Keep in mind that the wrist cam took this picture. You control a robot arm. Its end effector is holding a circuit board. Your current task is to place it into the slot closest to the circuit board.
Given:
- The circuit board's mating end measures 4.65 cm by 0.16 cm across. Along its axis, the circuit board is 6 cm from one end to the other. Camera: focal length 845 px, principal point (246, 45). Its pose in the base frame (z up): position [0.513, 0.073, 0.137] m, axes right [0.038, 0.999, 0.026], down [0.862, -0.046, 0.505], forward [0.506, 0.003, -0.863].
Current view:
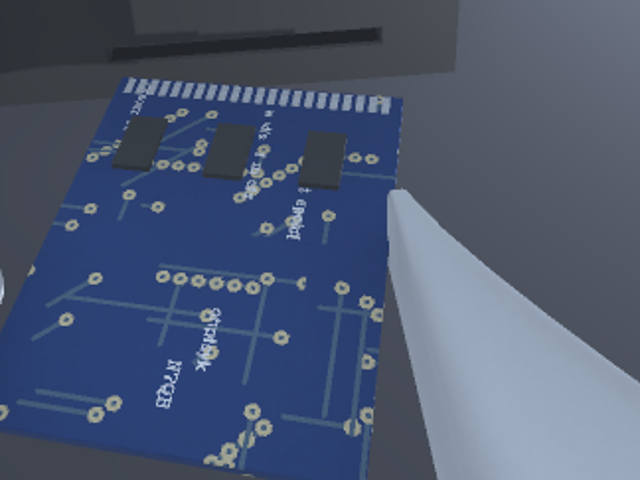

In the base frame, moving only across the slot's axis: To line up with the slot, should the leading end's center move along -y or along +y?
-y

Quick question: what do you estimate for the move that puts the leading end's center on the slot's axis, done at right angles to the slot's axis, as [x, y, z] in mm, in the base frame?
[-0.9, -2.0, 0.0]

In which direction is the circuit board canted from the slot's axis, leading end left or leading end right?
Right

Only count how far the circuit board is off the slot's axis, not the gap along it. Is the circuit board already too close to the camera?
No

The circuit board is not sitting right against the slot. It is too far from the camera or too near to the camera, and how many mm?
Too far from the camera, by 1.0 mm.

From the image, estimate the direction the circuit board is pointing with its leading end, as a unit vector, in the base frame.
[-0.16, 0.23, -0.96]

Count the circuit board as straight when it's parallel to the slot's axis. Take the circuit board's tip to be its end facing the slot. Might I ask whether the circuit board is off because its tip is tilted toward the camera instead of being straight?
Yes

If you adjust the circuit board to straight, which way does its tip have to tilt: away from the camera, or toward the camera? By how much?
Away from the camera, 9 degrees

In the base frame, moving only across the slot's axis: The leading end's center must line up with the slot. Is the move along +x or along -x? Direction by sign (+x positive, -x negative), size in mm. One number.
-0.9
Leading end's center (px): (258, 89)
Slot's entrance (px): (244, 45)
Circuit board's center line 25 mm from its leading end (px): (224, 208)
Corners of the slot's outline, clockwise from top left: (108, 49), (379, 28), (379, 41), (110, 62)
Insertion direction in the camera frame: [-0.03, -0.51, 0.86]
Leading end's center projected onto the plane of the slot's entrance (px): (255, 50)
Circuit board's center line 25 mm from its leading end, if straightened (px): (265, 190)
